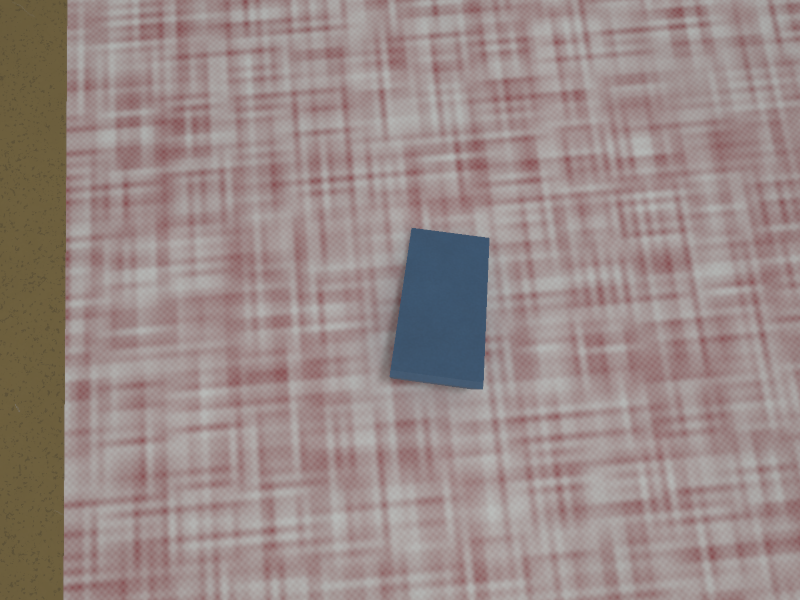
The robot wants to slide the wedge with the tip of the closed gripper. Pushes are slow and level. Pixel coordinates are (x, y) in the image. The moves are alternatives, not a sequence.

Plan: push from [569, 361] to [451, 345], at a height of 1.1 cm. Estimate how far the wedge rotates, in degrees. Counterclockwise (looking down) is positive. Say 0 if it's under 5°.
-29

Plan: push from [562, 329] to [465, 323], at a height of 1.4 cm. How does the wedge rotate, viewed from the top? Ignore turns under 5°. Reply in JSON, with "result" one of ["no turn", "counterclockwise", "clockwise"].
{"result": "no turn"}

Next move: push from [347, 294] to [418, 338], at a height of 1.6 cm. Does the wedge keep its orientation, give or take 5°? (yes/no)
no

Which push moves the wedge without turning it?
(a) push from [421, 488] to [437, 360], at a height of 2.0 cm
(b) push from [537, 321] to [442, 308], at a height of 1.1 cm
(a)

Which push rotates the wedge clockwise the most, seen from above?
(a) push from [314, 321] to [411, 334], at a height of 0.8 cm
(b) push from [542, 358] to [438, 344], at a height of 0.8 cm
(b)

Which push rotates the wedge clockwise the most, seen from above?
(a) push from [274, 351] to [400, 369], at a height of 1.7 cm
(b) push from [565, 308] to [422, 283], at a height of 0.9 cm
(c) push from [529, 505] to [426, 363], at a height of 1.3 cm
(c)

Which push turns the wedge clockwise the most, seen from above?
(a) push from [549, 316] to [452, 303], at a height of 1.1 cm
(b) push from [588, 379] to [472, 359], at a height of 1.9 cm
(b)
